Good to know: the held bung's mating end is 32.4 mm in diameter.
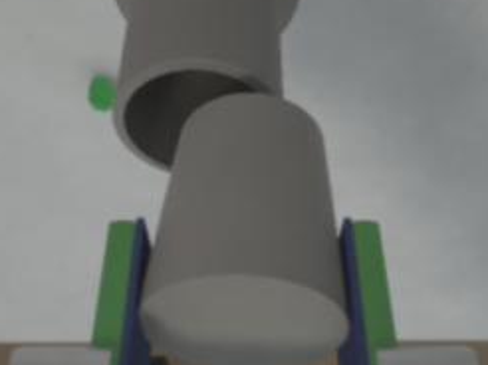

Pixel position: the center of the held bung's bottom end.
[251, 148]

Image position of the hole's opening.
[198, 126]

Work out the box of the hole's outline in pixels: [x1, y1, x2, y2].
[123, 69, 273, 172]

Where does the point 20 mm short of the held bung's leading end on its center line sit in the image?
[247, 227]

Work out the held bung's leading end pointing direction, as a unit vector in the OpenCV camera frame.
[0.05, -0.80, 0.59]

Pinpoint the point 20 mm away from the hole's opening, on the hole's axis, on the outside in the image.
[194, 201]

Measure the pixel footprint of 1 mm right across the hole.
4.6

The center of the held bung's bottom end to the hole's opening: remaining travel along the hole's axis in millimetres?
9.4 mm

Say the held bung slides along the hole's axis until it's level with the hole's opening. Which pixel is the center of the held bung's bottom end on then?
[251, 115]

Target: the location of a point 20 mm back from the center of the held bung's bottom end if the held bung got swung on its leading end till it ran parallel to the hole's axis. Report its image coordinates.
[252, 231]

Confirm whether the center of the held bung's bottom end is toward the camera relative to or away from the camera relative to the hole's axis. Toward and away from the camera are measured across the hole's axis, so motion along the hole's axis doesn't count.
toward

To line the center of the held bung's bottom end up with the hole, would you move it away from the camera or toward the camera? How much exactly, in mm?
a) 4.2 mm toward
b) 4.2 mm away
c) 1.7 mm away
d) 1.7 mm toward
b

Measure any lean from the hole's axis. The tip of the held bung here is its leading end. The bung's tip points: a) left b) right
b

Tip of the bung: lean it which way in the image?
Left

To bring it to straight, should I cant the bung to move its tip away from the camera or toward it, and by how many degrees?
Tip toward the camera, 3°

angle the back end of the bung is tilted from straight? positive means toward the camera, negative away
+3°
